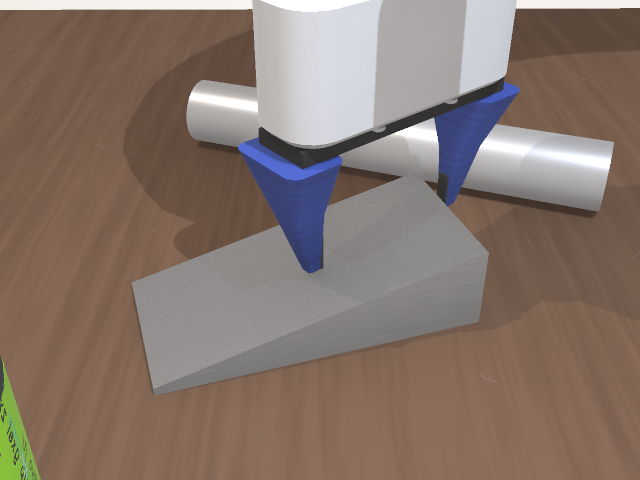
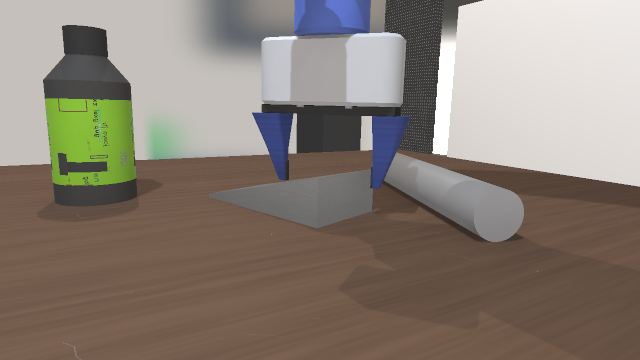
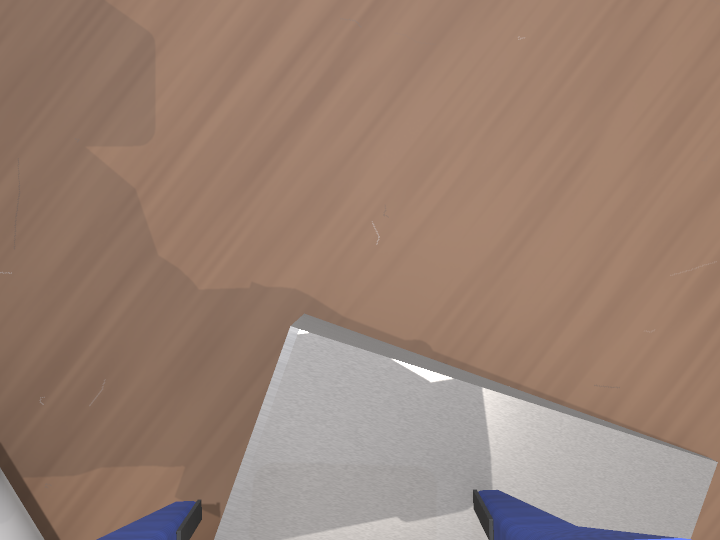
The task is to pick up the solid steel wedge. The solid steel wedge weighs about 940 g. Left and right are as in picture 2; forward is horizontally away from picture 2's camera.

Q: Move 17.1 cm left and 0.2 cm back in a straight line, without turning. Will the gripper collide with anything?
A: Yes.
